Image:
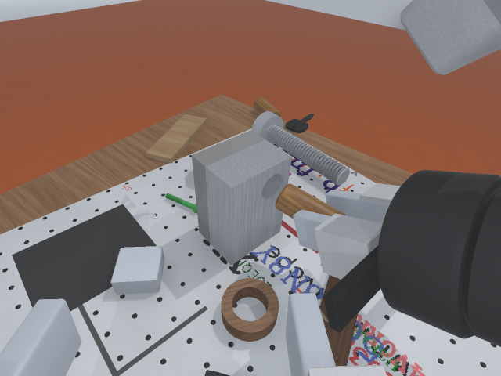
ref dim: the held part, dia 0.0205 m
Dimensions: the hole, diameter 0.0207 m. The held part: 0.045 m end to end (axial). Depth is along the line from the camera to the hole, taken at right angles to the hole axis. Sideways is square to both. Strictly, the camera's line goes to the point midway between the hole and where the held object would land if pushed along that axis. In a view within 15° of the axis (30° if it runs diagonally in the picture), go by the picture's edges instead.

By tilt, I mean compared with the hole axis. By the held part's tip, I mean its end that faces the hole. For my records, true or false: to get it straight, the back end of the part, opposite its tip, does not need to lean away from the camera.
True

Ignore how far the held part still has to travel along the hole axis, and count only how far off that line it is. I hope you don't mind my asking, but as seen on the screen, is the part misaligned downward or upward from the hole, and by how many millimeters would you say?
Downward, 1.1 mm
